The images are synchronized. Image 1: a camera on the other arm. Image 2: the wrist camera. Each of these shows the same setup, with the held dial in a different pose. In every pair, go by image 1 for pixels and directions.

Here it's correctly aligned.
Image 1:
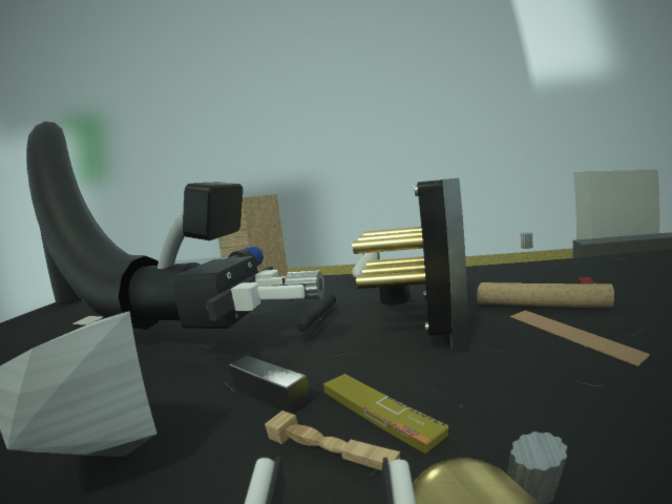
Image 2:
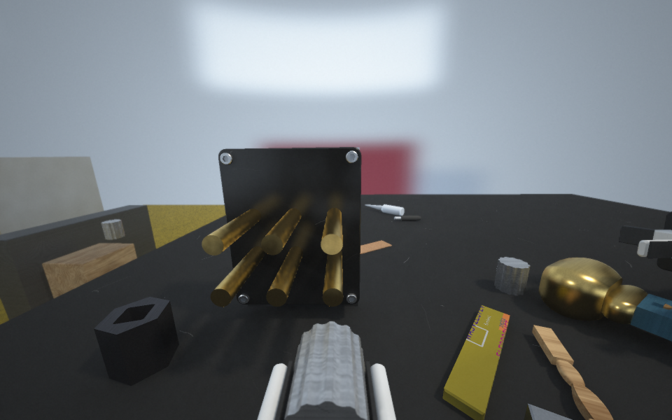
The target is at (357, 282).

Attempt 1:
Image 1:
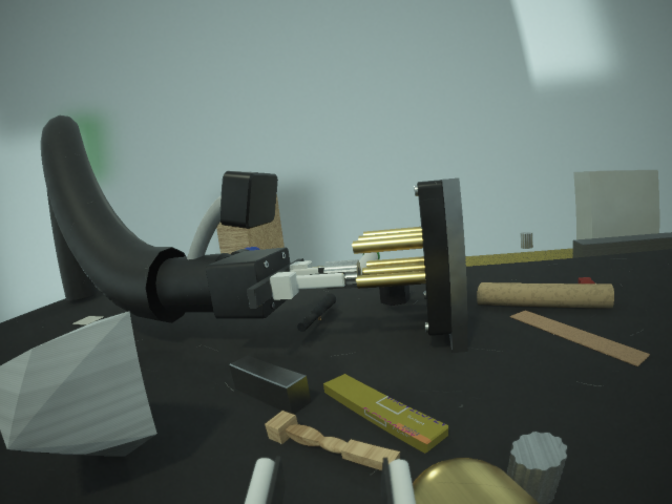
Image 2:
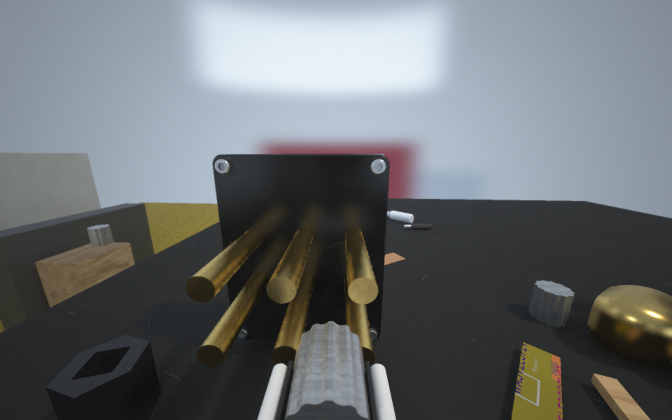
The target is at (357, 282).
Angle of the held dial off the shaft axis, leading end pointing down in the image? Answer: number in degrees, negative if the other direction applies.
0

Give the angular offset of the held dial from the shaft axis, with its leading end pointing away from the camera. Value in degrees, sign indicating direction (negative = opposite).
1

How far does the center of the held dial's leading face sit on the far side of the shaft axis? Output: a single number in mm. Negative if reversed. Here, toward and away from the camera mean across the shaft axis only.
8.8
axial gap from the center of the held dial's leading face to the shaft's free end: 0.3 mm

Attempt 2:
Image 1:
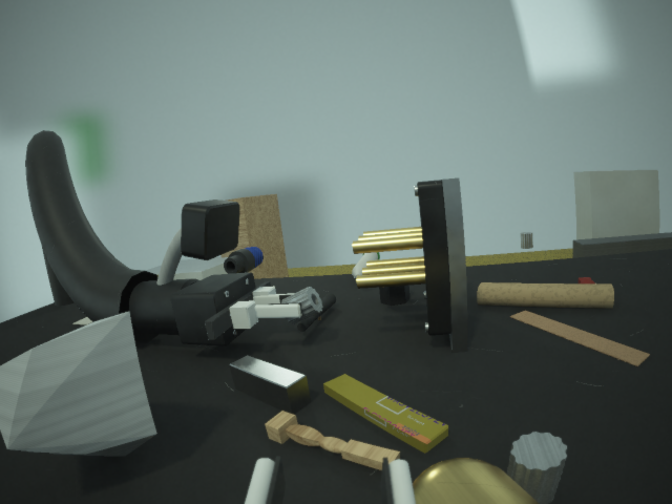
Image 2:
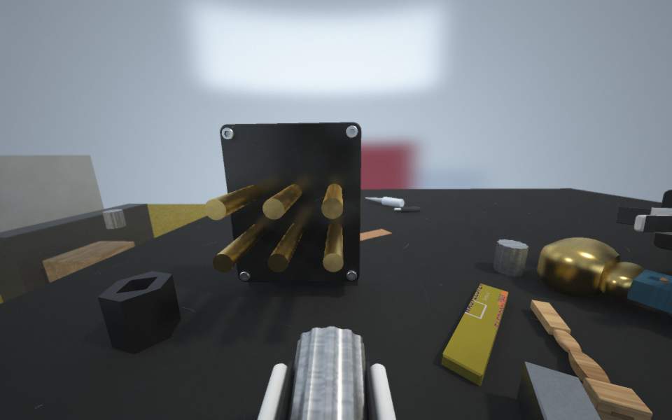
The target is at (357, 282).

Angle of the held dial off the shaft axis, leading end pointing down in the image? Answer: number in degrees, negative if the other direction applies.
-21

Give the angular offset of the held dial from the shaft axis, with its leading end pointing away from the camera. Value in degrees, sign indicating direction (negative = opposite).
-8

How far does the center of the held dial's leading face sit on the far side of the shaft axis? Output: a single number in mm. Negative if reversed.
3.0
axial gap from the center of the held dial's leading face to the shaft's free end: 32.7 mm
